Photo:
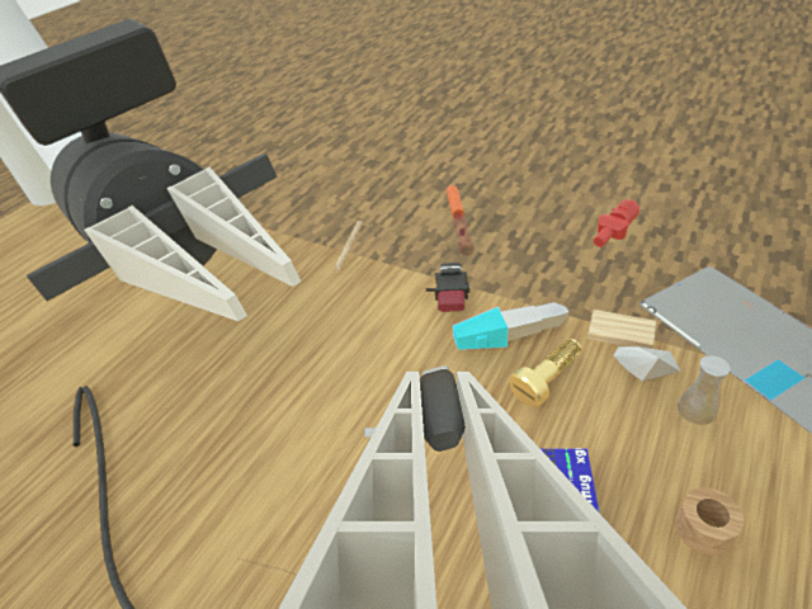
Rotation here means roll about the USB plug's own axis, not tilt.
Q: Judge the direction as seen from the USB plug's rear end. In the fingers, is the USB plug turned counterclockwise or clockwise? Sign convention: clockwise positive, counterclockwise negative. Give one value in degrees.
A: -17

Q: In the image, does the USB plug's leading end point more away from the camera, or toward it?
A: away

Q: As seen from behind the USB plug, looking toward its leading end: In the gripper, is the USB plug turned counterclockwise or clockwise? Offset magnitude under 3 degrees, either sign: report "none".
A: counterclockwise

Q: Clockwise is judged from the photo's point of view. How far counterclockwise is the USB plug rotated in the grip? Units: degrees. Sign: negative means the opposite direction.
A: 17

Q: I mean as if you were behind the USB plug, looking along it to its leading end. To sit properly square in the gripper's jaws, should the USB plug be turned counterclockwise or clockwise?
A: clockwise
